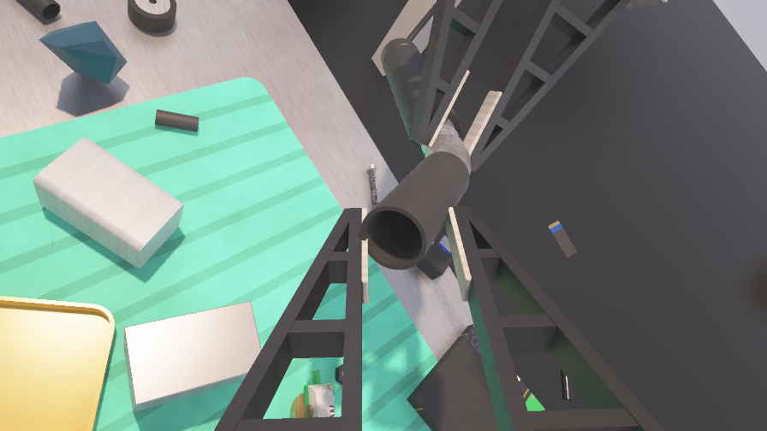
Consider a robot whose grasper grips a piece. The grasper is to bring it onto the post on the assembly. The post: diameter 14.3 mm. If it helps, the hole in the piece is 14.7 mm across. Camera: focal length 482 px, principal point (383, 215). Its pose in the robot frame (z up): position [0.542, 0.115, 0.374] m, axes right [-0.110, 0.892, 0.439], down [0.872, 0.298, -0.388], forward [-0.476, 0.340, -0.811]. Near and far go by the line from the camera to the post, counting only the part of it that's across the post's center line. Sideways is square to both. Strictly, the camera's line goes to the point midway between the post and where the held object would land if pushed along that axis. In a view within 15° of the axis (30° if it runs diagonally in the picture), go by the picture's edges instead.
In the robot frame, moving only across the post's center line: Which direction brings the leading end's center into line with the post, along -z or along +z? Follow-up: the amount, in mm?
1.0 mm +z

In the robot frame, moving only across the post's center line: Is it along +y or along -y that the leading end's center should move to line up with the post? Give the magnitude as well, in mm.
4.6 mm +y

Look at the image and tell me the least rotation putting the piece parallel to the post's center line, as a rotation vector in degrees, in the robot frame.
[-15, -3, 26]

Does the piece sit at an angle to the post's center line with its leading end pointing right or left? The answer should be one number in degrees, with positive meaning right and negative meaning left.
21

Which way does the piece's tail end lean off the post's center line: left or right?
left

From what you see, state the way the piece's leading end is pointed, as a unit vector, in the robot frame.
[-0.78, 0.50, -0.38]

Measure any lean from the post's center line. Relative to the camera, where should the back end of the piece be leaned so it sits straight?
Away from the camera

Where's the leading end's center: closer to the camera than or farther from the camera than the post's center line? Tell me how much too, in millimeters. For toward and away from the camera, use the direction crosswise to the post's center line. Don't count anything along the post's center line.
2.8 mm closer

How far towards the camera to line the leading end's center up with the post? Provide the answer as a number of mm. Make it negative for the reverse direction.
-2.8

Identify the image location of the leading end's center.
(443, 176)

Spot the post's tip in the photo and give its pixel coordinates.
(454, 171)

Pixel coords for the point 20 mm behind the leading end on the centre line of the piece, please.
(425, 198)

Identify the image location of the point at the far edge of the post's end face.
(459, 184)

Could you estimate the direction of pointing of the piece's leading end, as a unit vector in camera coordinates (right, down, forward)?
[0.37, -0.39, 0.85]

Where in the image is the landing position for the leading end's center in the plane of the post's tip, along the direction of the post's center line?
(440, 170)

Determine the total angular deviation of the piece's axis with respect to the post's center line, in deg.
30
